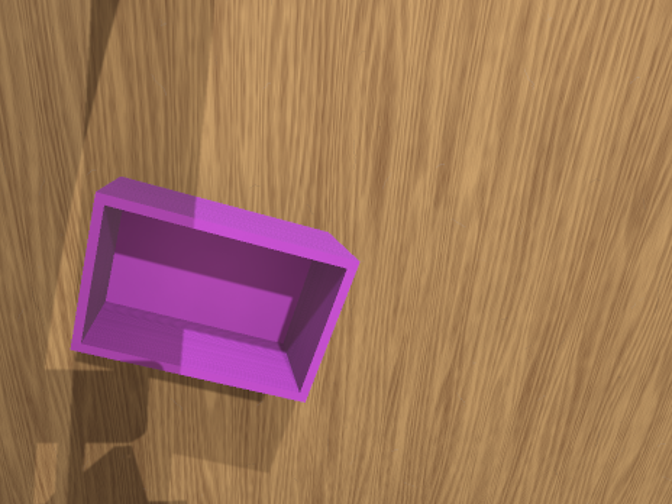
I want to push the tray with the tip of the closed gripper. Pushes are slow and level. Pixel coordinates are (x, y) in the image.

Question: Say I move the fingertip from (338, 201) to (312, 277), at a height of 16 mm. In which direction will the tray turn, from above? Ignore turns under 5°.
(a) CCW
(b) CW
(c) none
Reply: b
